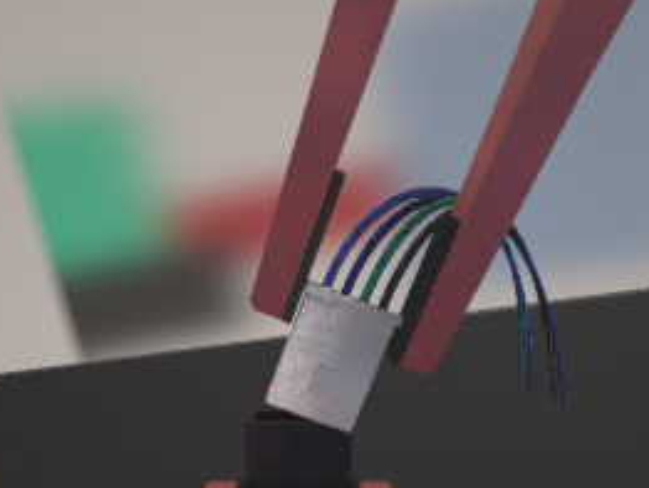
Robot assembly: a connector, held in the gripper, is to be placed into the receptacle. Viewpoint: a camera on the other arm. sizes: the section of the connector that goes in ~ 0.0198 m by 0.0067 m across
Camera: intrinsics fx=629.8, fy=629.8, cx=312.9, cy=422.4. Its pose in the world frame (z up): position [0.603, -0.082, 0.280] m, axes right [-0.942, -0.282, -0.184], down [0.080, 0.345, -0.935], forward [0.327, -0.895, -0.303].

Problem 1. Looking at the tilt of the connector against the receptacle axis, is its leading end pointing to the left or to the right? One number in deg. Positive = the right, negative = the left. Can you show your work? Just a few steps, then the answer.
Leading end at (308, 414)
20 mm back along its center line: (341, 330)
If it were straight, that would be at (307, 324)
The difference has a component of 33.6 px to the right
At about 4.71 px/mm, that's 33.6 / 4.71 = 7.1 mm
Its tail end leans asin(7.1 / 20) = 21° that way, so its leading end points to the left
Answer: -21
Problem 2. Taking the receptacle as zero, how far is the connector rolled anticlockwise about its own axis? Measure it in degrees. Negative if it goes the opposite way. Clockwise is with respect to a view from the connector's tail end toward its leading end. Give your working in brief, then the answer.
Across its leading end, its midline runs from (266, 399) to (349, 429)
Matched to the receptacle, that would run from (266, 399) to (349, 429)
So it's rolled about 0°
Answer: 0
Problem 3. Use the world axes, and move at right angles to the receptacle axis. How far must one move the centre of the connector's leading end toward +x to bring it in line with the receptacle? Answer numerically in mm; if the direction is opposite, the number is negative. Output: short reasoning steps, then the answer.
Move to the right ≈ -2.2 mm, along [-0.94, -0.30, -0.18]
Move further from the camera ≈ 10.0 mm, along [0.30, -0.95, 0.02]
x: -2.2 × -0.94 + 10.0 × 0.3 = 5.1 mm
Answer: 5.1
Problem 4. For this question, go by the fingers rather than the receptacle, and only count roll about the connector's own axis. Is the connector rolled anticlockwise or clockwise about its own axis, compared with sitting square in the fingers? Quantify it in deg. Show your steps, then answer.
Across its leading end, its midline runs from (266, 399) to (349, 429)
Square in the fingers, that would run from (266, 399) to (349, 429)
So it's rolled about 0°
Answer: 0°
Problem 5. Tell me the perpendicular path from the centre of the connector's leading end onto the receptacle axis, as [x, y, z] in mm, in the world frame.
[5.0, -8.9, 0.6]
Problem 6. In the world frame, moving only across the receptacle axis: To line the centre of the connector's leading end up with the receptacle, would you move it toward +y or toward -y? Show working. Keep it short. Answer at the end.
Move to the right ≈ -2.2 mm, along [-0.94, -0.30, -0.18]
Move further from the camera ≈ 10.0 mm, along [0.30, -0.95, 0.02]
y: -2.2 × -0.3 + 10.0 × -0.95 = -8.8 mm
Answer: -y
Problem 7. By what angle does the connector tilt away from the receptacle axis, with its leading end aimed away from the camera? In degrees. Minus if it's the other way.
-1
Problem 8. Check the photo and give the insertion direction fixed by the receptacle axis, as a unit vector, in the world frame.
[0.18, 0.04, -0.98]
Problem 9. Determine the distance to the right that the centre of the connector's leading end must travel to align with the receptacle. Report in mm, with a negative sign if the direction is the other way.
-2.2
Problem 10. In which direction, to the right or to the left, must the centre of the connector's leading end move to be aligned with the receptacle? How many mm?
Left, 2.2 mm
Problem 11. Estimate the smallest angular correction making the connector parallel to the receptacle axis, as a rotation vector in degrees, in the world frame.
[-7, 20, -1]
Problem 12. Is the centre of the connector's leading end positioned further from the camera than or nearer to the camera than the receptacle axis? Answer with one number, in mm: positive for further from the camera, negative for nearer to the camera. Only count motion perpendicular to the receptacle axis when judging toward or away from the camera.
-10.0
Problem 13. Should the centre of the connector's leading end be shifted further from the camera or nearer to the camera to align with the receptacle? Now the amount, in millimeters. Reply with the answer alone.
Further, 10.0 mm
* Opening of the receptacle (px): (298, 415)
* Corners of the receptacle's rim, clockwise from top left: (257, 411), (340, 411), (341, 420), (255, 420)
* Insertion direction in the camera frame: [0.00, 0.95, 0.32]
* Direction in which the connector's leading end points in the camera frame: [-0.36, 0.89, 0.28]
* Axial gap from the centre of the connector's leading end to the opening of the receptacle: 3.6 mm
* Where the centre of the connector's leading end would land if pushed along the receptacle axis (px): (308, 429)
